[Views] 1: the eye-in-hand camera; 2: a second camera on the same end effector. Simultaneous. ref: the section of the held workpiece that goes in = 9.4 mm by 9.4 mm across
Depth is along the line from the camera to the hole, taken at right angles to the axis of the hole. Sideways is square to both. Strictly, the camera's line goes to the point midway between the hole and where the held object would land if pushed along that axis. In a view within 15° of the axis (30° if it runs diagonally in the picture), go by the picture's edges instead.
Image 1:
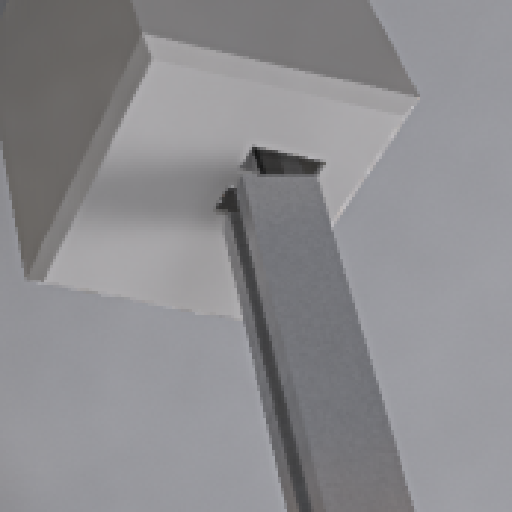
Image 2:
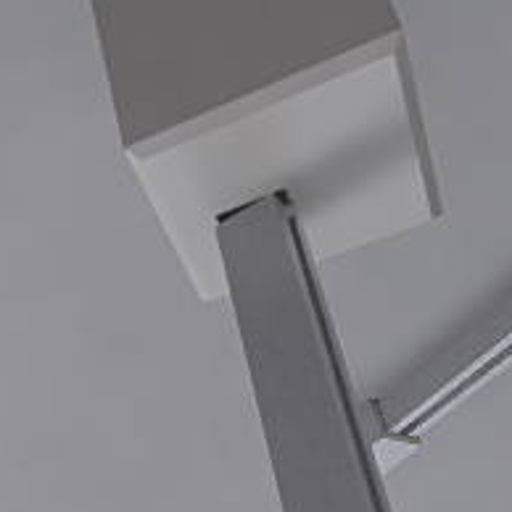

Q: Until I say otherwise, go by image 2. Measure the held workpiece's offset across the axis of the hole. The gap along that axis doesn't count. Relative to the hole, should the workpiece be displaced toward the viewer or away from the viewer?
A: Away from the viewer

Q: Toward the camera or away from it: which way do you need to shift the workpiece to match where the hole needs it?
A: Away

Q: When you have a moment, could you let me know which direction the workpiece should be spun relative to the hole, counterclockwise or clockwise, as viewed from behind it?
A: Clockwise

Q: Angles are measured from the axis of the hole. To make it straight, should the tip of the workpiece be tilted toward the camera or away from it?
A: The tip should be tilted 6° toward the camera.
